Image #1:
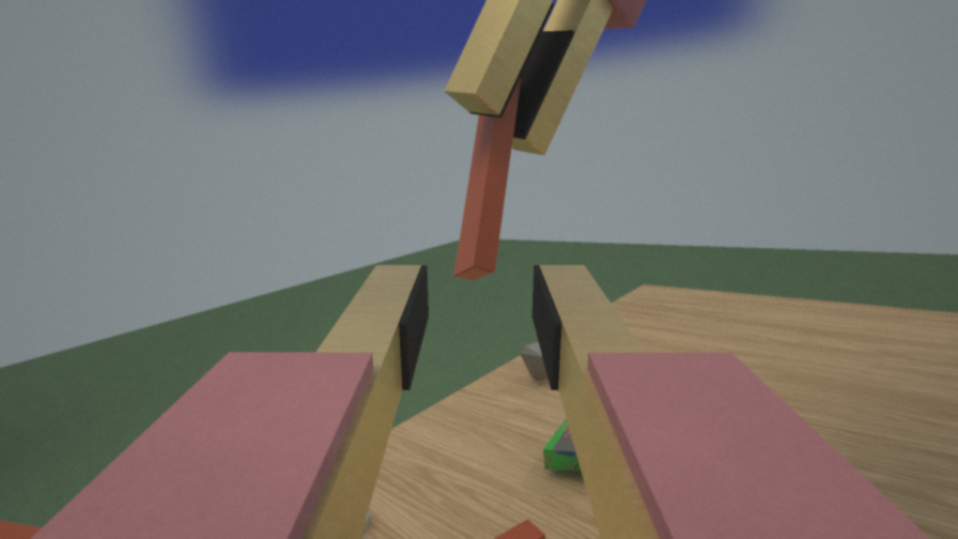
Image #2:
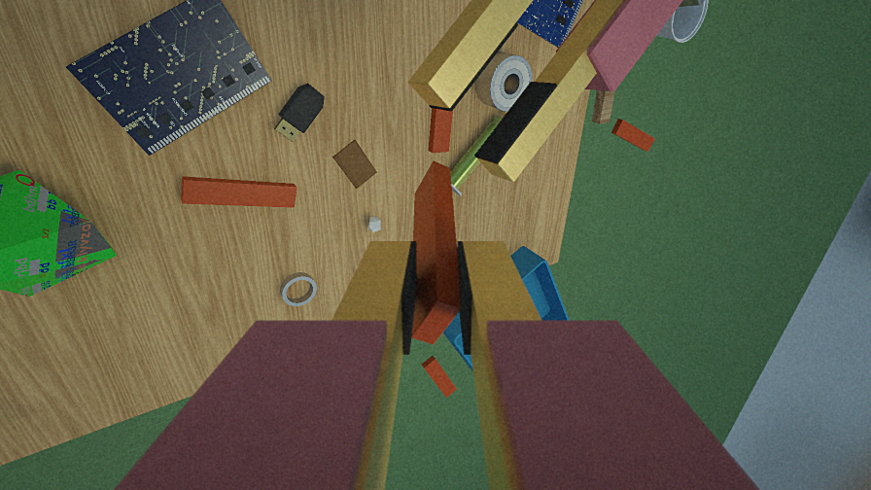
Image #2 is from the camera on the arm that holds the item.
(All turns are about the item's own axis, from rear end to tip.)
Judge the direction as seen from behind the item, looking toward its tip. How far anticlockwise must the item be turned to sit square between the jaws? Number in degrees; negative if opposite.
27

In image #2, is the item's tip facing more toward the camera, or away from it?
away

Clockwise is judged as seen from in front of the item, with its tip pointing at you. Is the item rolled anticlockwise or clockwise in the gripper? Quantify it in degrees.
anticlockwise, 27°

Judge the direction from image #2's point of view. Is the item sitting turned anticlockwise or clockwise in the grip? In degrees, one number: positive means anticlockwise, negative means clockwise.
-27
